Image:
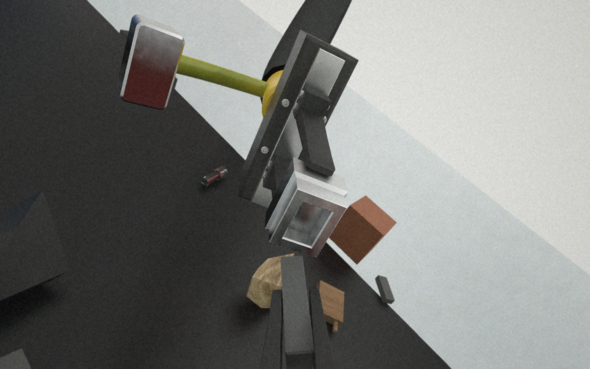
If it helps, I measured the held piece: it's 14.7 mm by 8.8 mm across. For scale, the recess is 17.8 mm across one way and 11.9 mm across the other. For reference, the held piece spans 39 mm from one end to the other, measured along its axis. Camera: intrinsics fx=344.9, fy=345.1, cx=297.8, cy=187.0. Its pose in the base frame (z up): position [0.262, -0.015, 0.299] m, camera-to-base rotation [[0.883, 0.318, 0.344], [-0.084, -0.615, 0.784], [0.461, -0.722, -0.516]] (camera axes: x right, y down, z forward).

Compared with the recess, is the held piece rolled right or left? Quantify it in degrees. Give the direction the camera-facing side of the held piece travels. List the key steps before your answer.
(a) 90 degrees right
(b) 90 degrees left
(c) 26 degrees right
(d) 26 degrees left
Across its tip, its midline runs from (282, 268) to (300, 266)
Matched to the recess, that would run from (283, 265) to (300, 269)
So it's rolled about 26° left
Final answer: d
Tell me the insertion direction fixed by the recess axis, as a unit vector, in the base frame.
[0.10, 0.99, -0.11]
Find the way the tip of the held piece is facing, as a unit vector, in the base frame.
[0.01, 1.00, -0.02]
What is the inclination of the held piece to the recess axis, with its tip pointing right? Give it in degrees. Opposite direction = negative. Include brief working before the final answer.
Tip at (291, 267)
30 mm back along its center line: (297, 336)
If it were straight, that would be at (294, 330)
The difference has a component of 2.8 px right
At about 2.99 px/mm, that's 2.8 / 2.99 = 0.9 mm
Its back end leans asin(0.9 / 30) = 2° that way, so its tip points left
Final answer: -2
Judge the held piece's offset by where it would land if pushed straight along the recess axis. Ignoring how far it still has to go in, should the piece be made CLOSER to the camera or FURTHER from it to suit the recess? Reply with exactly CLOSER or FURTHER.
CLOSER
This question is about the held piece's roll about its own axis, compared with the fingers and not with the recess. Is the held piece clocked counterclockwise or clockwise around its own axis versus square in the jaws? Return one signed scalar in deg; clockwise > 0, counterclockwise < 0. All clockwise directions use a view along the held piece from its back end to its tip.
0
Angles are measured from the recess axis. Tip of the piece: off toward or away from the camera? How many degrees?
Toward, 7°
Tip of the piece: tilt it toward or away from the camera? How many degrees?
Away, 7°
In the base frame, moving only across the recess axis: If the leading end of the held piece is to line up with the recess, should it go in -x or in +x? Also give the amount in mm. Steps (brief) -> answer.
Move right ≈ 7.3 mm, along [0.86, -0.03, 0.51]
Move away from the camera ≈ -19.5 mm, along [0.50, -0.15, -0.85]
x: 7.3 × 0.86 + -19.5 × 0.5 = -3.5 mm
Final answer: 3.5 mm -x
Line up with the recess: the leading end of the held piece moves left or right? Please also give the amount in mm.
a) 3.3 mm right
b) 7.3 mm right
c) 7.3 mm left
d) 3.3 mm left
b
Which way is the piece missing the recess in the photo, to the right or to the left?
It's missing it to the left.
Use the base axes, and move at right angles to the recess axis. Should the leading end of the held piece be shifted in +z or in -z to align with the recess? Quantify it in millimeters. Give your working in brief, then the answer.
Move right ≈ 7.3 mm, along [0.86, -0.03, 0.51]
Move away from the camera ≈ -19.5 mm, along [0.50, -0.15, -0.85]
z: 7.3 × 0.51 + -19.5 × -0.85 = 20.3 mm
Final answer: 20.3 mm +z
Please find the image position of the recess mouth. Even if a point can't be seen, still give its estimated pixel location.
(307, 225)
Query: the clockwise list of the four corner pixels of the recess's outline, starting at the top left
(303, 202), (331, 212), (311, 247), (283, 237)
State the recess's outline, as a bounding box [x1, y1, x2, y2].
[283, 202, 331, 247]
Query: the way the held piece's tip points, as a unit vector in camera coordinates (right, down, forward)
[-0.08, -0.59, 0.80]
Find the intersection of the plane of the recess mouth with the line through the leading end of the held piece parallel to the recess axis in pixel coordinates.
(291, 265)
